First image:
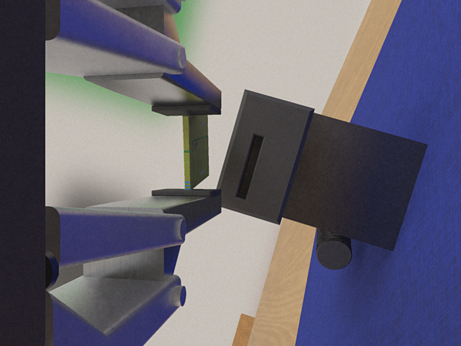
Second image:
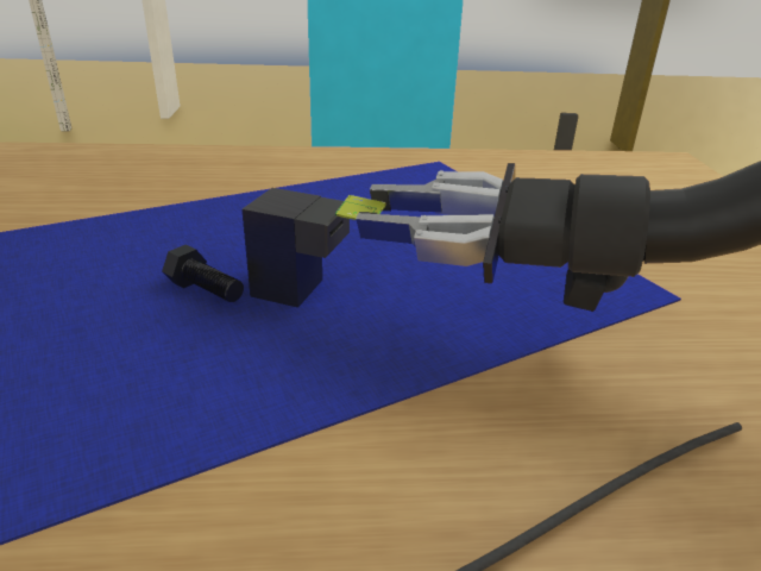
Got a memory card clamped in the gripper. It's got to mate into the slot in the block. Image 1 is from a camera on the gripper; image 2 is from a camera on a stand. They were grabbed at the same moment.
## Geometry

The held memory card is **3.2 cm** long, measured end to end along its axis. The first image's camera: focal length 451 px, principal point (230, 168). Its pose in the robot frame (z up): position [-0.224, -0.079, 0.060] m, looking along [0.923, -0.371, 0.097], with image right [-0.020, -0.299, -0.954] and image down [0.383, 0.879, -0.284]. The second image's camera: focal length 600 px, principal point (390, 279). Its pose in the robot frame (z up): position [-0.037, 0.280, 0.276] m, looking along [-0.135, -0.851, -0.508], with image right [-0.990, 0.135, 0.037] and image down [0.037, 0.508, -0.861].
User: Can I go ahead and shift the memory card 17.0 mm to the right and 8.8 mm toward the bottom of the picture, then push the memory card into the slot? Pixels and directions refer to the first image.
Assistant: No. Swing the memory card's back end 5.0 degrees toward the top of the picture, pivoting on its leading end. Twist it 16.5 degrees clockwise, as seen from its back end. Then make that move, and push it straight in.
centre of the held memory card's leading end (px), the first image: (205, 144)
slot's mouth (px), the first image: (249, 167)
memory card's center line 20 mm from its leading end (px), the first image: (194, 149)
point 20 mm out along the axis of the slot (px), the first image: (245, 170)
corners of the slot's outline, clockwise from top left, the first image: (254, 134), (263, 137), (245, 199), (236, 197)
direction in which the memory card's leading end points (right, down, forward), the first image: [0.14, -0.14, 0.98]
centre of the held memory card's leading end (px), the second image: (342, 205)
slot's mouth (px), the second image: (336, 228)
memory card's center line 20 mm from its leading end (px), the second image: (365, 210)
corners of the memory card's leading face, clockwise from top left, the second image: (349, 194), (349, 196), (335, 215), (335, 213)
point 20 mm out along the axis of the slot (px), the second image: (360, 232)
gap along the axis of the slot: 3.3 mm
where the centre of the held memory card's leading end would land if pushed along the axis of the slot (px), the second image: (338, 204)
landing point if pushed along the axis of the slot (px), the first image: (207, 144)
